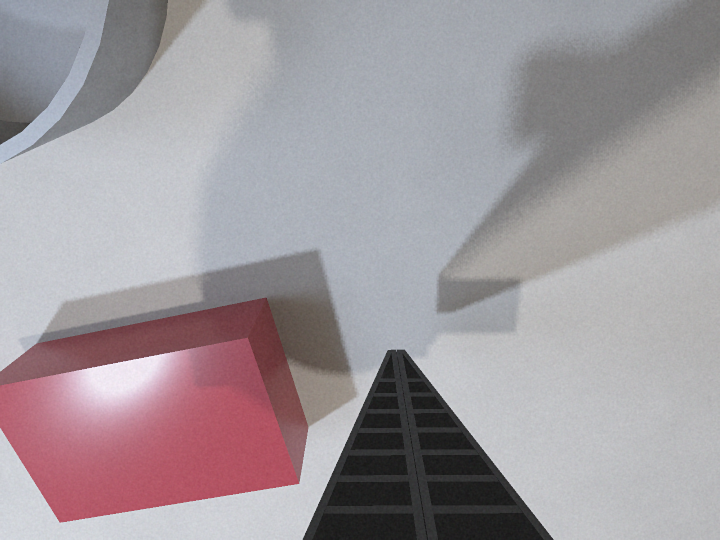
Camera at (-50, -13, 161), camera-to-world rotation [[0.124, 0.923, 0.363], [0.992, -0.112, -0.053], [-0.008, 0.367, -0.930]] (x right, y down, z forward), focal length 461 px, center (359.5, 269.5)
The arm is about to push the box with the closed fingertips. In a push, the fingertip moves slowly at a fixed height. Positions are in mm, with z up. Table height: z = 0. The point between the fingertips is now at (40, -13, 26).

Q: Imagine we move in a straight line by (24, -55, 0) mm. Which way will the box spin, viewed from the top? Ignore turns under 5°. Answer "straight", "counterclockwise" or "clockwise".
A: clockwise
